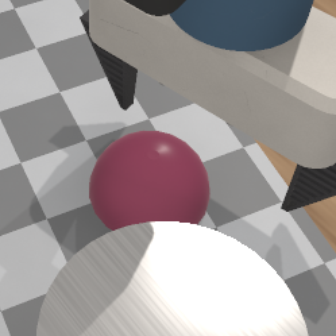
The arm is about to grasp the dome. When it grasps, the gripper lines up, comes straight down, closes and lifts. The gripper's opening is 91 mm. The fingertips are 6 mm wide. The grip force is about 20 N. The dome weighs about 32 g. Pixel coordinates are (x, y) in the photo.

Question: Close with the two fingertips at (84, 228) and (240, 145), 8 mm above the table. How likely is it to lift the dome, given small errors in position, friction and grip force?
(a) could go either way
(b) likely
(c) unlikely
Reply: b
